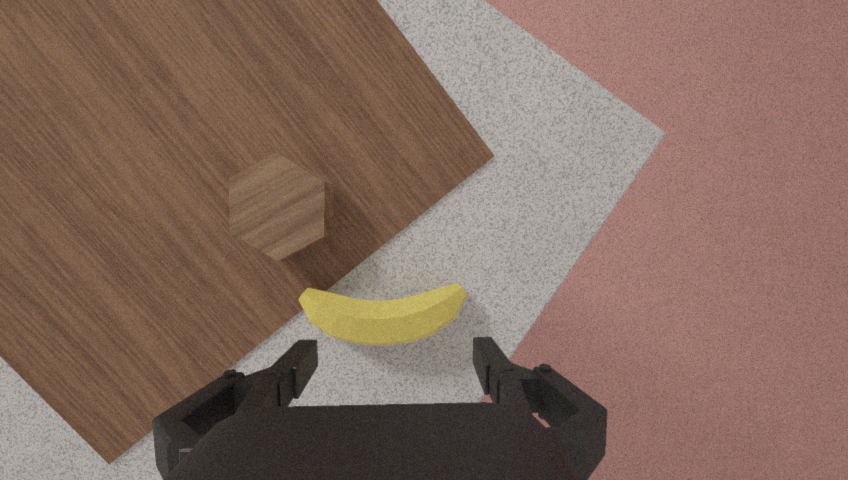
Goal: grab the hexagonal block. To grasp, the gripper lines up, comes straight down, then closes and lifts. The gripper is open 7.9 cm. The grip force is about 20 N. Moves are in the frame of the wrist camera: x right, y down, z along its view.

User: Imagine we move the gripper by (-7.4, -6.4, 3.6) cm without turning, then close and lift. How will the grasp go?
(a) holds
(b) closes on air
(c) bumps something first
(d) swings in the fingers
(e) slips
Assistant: a

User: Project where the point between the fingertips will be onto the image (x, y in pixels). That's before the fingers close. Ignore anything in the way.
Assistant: (281, 228)

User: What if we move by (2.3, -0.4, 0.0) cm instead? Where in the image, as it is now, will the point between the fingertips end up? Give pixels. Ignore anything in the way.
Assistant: (441, 344)

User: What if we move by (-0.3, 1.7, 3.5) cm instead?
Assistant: (395, 360)
